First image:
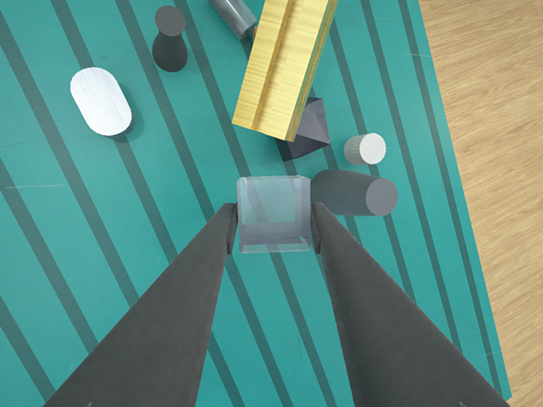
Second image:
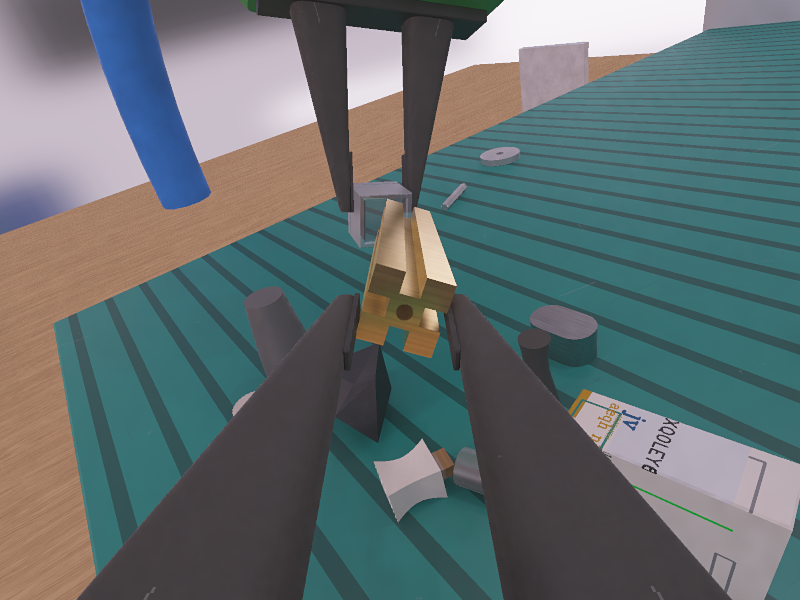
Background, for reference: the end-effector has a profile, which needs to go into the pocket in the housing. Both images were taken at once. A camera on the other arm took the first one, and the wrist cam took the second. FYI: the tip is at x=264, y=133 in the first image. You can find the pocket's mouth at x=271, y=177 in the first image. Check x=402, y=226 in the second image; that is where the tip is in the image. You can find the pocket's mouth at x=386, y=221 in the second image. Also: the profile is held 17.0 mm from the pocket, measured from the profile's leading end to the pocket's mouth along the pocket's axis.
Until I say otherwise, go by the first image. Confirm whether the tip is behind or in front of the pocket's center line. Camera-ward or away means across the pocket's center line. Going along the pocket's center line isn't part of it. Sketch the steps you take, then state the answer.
The first image: tip at x=264, y=133, pocket at x=271, y=177
The second image: tip at x=402, y=226, pocket at x=386, y=221
Let g be the gap along the axis, d the offset away from the first image's camera, and s the offset to the right in the first image
s ≈ -2.3 mm
In the first image it looks 16.9 mm out along the axis: 1.0 g + 0.05 d = 16.9
In the second image it looks 3.5 mm across the axis (right is positive): -0.72 d - 0.69 s = 3.5
Solving: g = 17.0 mm, d = -2.7 mm
Answer: in front

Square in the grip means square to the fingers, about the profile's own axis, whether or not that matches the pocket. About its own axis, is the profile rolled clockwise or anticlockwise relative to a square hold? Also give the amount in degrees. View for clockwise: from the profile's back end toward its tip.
clockwise, 17°

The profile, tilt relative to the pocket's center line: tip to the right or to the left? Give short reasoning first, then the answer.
Tip at x=264, y=133
30 mm back along its center line: x=288, y=51
If it were straight, that would be at x=262, y=50
The difference has a component of 26.5 px to the right
At about 2.75 px/mm, that's 26.5 / 2.75 = 9.6 mm
Its back end leans asin(9.6 / 30) = 19° that way, so its tip points to the left
Answer: left

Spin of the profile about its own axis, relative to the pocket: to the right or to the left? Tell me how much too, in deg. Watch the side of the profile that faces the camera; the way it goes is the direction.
left, 16°

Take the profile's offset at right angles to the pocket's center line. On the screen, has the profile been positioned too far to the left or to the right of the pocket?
It has been positioned too far to the left.

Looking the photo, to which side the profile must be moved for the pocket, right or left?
Right

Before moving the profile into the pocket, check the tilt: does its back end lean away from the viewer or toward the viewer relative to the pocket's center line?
toward

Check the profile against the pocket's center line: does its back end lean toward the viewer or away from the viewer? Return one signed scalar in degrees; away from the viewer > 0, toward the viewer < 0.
-6

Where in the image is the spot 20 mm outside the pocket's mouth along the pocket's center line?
x=270, y=125

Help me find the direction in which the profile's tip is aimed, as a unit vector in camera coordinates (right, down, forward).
[-0.30, 0.93, 0.22]

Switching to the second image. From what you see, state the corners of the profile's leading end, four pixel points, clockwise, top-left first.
x=387, y=198, x=429, y=211, x=416, y=252, x=375, y=240

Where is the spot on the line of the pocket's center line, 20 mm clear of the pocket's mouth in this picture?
x=399, y=234

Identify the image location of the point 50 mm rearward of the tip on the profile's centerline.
x=402, y=253

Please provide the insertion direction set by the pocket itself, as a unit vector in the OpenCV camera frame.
[-0.32, -0.43, 0.84]

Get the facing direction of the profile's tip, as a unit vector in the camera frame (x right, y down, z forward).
[0.00, -0.34, 0.94]

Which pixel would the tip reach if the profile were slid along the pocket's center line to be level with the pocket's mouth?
x=390, y=215

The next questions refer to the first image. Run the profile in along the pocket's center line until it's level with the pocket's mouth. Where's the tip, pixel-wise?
x=265, y=178

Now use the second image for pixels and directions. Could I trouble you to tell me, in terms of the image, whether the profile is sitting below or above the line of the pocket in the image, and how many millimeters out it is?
Above, 2.5 mm

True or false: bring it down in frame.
True
